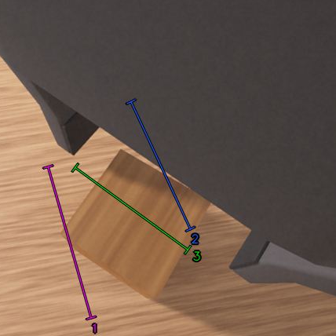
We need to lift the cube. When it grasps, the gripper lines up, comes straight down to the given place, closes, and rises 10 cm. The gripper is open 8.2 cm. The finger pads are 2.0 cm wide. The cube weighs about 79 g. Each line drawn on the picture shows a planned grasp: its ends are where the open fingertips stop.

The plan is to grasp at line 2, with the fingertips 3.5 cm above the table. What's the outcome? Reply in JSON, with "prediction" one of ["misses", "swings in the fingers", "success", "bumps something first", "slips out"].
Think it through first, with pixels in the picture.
Open fingertips: (130, 101) and (190, 229)
Way in: a finger hits the cube at (200, 221).
Answer: {"prediction": "bumps something first"}
